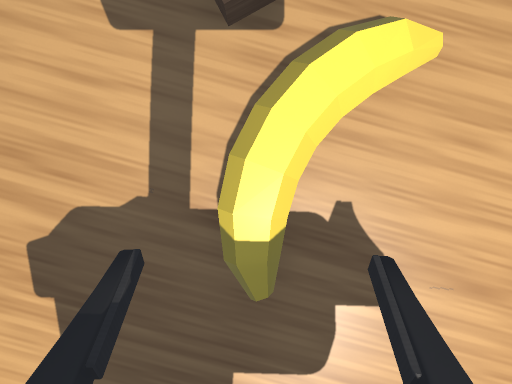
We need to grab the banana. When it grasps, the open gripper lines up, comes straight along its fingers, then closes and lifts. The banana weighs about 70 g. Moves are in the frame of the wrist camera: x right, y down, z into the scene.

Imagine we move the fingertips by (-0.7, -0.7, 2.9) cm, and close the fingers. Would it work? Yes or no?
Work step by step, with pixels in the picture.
Open fingertips: (149, 227) and (330, 231)
Their height above the table: 0.7 cm
Way in: clear.
The fingers overlap it by 1.9 cm from their tips.
Width at the pads: 2.7 cm
Once gripped, the pads press on it about 10° from head-on.
Weight: about 70 g
Center of mass: (301, 136)
The pads can hold that.
Answer: Yes

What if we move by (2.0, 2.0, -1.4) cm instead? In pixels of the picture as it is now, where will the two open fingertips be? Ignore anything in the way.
(190, 326) and (447, 333)

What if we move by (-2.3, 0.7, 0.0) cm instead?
(79, 274) and (305, 280)

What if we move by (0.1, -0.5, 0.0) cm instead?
(147, 241) and (373, 247)
